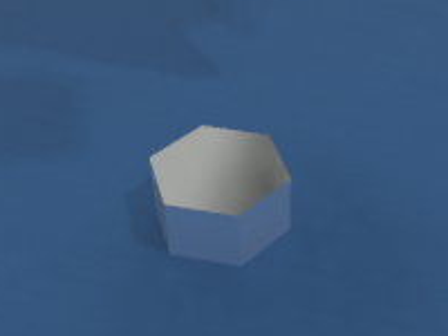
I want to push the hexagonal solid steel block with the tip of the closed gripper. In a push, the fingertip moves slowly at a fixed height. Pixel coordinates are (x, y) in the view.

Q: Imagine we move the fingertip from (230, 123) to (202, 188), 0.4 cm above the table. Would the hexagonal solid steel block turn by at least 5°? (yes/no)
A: yes
